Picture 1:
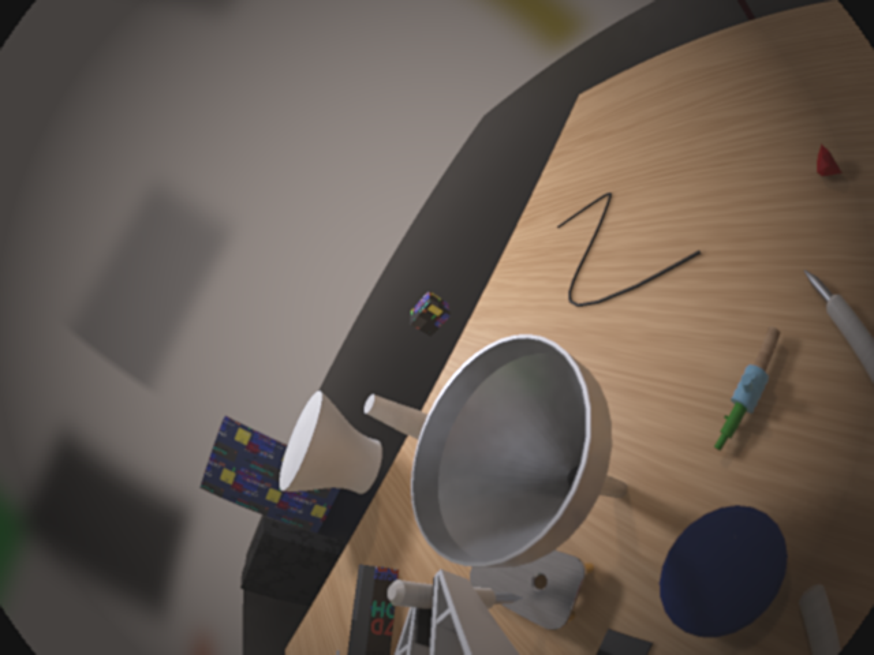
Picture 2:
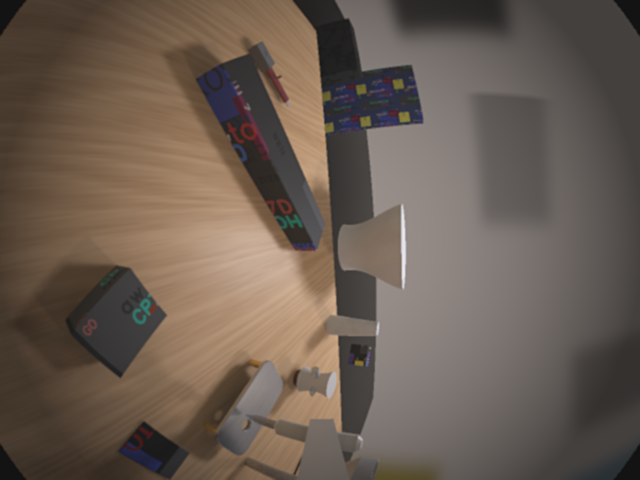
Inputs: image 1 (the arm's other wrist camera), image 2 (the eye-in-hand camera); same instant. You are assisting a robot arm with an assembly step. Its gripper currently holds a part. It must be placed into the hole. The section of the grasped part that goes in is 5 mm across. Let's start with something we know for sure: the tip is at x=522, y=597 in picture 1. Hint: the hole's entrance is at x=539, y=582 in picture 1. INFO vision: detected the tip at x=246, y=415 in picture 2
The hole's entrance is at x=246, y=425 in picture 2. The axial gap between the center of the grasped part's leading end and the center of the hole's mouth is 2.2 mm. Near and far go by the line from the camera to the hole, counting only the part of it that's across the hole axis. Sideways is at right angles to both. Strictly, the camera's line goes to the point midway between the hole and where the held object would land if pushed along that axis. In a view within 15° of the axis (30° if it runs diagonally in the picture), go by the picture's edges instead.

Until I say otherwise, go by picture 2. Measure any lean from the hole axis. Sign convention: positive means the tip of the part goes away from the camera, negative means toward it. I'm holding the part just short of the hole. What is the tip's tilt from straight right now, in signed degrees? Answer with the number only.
-2

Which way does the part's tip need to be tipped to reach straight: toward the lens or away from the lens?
Away from the lens, by 2°.

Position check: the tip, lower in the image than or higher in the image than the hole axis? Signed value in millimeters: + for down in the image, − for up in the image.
-5.8

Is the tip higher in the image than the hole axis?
yes

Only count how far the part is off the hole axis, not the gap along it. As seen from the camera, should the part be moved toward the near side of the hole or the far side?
far

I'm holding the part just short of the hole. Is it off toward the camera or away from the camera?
It's off toward the camera.

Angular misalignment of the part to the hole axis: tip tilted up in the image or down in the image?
down

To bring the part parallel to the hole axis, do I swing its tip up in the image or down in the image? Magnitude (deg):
up, 3°
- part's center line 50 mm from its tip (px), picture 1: x=424, y=596
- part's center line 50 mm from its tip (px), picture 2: x=334, y=440
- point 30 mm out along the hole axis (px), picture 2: x=292, y=443
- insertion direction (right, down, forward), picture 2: [-0.92, 0.02, 0.39]
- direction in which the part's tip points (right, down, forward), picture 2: [-0.94, 0.03, 0.33]
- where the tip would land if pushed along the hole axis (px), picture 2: x=243, y=413
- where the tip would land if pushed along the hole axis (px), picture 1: x=525, y=597

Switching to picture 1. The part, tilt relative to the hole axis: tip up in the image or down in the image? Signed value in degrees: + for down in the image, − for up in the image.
2
